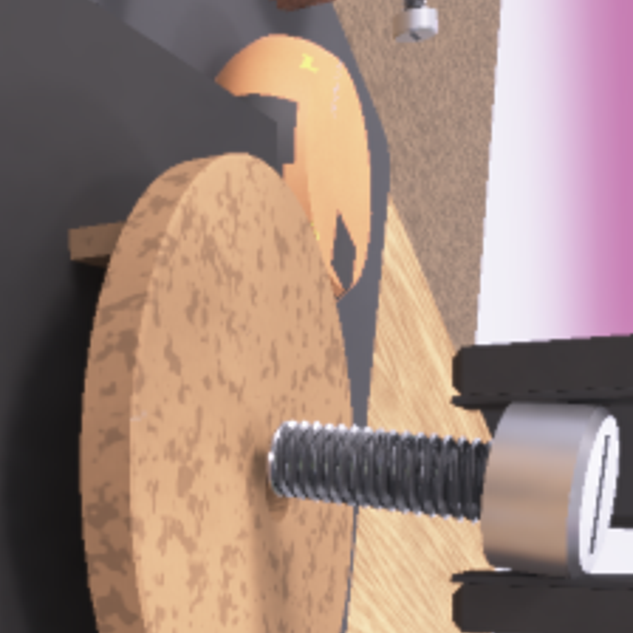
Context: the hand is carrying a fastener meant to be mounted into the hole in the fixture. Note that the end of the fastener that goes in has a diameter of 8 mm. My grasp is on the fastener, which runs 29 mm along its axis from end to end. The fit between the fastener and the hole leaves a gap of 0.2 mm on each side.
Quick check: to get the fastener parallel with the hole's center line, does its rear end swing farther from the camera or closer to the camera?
farther
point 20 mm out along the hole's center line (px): [480, 481]
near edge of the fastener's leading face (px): [265, 457]
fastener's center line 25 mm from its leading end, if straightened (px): [555, 451]
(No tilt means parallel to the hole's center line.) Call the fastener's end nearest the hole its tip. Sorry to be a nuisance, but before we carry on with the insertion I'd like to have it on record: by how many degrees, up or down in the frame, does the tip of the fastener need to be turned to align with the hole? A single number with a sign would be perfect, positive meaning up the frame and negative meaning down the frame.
-7.5°
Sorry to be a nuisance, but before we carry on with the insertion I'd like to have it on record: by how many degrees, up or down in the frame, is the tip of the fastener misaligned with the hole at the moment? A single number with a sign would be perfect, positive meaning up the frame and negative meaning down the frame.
+7.5°
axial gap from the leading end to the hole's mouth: 2.3 mm
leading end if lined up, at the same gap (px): [299, 483]
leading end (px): [281, 458]
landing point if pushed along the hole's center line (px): [260, 458]
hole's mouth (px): [278, 483]
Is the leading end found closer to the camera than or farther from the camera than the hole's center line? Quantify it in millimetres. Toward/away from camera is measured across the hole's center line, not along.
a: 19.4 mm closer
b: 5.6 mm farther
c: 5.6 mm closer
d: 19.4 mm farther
c
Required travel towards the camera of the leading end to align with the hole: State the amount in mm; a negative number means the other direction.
-5.6
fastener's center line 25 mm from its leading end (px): [548, 488]
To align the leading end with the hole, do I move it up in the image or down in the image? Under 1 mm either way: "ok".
down
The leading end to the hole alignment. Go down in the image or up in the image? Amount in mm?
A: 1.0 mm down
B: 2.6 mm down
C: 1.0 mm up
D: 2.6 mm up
B
